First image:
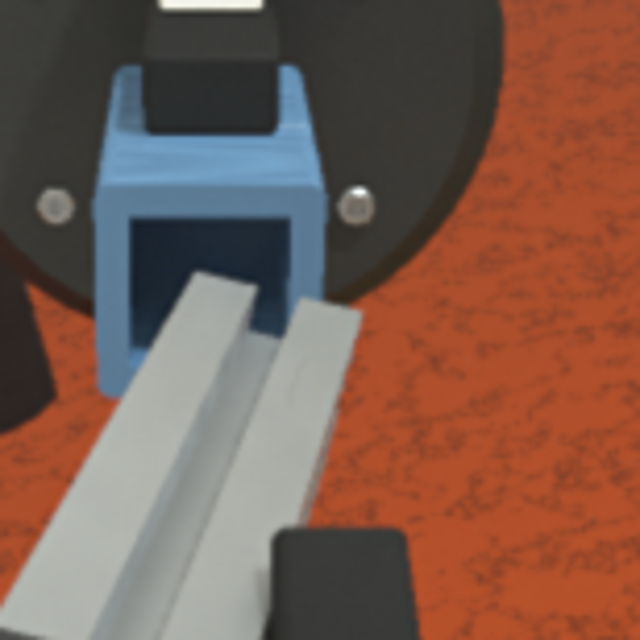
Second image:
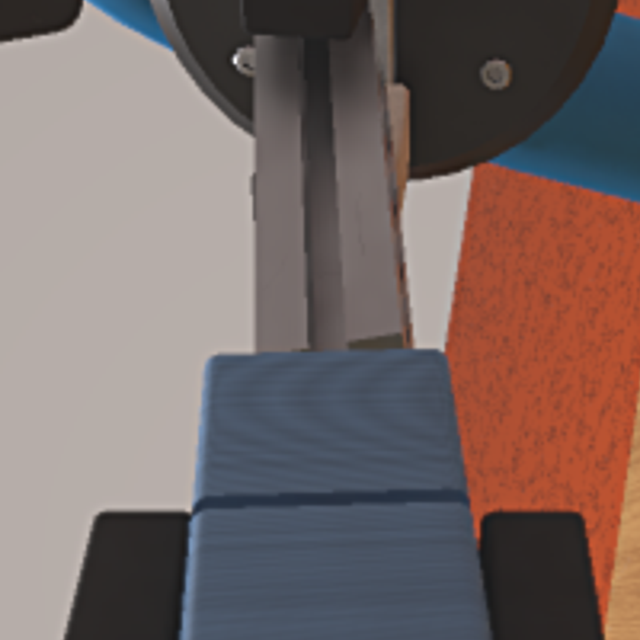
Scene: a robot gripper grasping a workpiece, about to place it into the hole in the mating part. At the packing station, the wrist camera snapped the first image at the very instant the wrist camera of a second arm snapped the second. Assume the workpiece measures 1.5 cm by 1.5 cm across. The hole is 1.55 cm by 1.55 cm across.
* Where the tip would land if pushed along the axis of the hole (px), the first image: (256, 308)
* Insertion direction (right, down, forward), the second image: [0.05, 0.63, -0.77]
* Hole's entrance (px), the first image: (208, 293)
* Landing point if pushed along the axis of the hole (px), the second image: (346, 492)
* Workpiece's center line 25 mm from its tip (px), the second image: (333, 249)
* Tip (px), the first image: (261, 370)
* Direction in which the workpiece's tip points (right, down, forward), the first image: [0.20, -0.44, 0.87]
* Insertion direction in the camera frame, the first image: [0.03, -0.46, 0.89]
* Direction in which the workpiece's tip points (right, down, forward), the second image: [0.06, 0.76, -0.65]
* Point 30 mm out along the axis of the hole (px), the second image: (323, 294)
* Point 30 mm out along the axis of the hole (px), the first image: (210, 413)
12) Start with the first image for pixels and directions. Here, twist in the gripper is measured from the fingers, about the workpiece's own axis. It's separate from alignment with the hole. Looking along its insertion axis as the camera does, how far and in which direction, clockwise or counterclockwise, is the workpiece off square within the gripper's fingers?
It's 10° clockwise off square in the fingers.
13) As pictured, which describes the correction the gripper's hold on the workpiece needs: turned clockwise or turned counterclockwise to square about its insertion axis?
It needs to be turned counterclockwise.
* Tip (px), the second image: (341, 399)
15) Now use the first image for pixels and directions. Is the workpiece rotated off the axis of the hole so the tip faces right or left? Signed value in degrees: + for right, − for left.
10
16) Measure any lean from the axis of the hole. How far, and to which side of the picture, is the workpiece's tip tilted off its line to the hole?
10° to the right
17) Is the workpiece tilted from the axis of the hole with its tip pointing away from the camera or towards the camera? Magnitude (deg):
1° away
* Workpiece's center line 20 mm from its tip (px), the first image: (224, 457)
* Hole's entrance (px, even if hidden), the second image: (329, 452)
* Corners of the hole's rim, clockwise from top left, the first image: (127, 215), (291, 216), (286, 369), (129, 368)
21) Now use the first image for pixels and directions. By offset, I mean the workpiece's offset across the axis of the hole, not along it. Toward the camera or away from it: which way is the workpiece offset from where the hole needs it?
Away
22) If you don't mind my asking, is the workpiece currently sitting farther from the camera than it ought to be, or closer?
farther
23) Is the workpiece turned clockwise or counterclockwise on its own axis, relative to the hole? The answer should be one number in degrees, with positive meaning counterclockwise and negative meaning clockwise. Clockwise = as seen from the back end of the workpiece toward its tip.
-10
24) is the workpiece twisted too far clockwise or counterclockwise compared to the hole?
clockwise
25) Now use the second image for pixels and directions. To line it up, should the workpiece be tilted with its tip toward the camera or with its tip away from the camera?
Tilt it 10° with its tip toward the camera.
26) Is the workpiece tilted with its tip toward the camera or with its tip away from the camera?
It's tilted 10° with its tip away from the camera.
